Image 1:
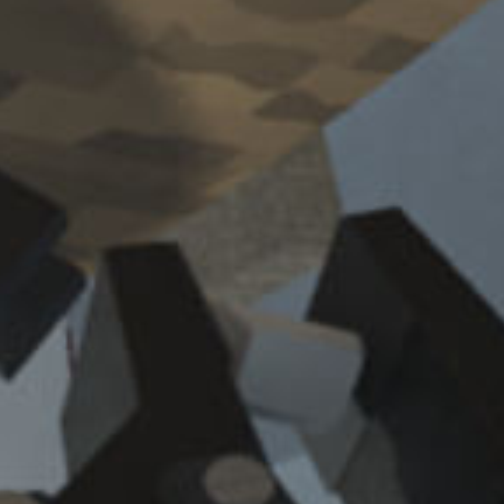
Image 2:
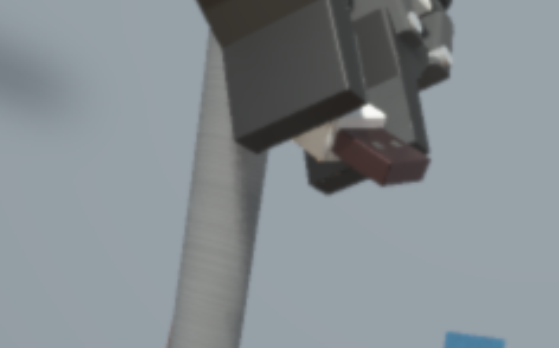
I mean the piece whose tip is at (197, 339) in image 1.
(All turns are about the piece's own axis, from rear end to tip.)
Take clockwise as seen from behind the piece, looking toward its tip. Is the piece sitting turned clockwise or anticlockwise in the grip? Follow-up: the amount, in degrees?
Clockwise, 22 degrees
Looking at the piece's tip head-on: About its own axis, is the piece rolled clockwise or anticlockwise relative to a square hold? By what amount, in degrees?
Anticlockwise, 22 degrees
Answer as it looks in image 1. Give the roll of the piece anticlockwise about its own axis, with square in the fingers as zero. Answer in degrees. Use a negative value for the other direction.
-22
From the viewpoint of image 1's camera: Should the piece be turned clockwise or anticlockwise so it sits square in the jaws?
Anticlockwise
